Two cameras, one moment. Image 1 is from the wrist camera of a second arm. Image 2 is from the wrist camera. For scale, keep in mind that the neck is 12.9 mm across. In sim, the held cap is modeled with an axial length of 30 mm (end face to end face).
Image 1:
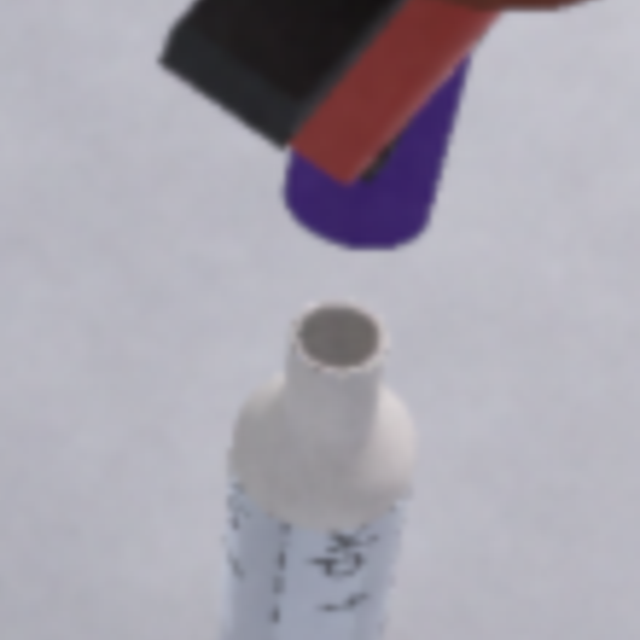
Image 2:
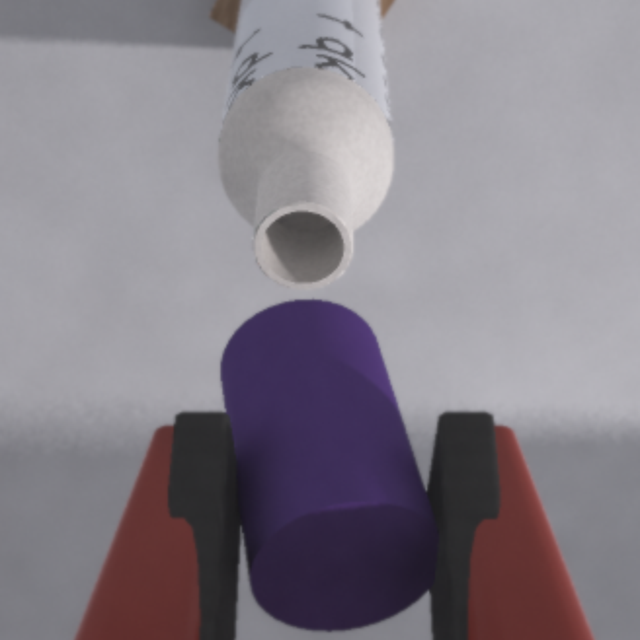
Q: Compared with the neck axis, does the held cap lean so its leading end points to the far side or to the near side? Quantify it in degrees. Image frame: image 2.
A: 0°
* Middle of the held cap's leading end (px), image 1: [356, 203]
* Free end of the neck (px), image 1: [339, 336]
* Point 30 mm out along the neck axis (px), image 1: [361, 170]
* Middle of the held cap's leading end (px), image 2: [300, 365]
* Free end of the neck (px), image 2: [302, 248]
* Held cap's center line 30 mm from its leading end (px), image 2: [347, 568]
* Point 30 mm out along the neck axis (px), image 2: [298, 398]
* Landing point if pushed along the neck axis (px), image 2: [304, 247]
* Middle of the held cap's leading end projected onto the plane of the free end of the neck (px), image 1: [339, 335]
